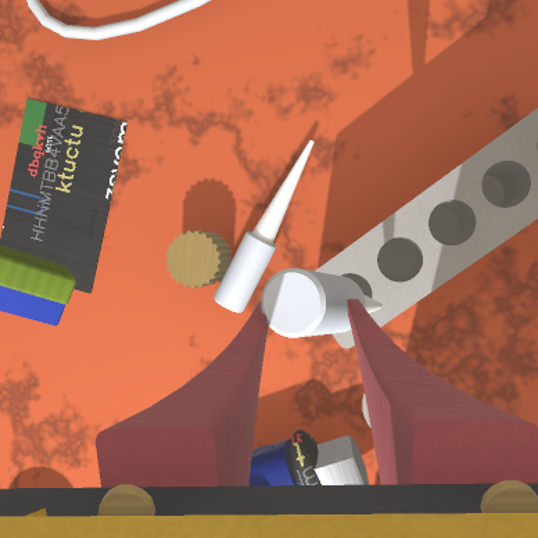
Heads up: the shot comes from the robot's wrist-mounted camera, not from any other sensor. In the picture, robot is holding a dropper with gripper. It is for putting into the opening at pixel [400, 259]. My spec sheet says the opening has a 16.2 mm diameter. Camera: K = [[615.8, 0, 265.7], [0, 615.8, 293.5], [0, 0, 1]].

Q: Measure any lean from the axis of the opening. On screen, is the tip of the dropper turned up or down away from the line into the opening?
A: down

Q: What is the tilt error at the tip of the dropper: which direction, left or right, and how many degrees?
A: Right, 13°

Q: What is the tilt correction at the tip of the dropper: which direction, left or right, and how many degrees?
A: Left, 13°

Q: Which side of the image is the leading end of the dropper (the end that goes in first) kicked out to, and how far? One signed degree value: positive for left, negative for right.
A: -13°

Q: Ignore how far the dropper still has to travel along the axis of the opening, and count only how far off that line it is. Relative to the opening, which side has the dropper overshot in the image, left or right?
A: Left

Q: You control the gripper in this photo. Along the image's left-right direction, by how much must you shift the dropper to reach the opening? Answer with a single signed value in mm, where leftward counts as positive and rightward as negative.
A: -7 mm

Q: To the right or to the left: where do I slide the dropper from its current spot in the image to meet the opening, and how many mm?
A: To the right, 7 mm

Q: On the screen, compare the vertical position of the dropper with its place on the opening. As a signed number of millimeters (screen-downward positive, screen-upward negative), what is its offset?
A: +15 mm
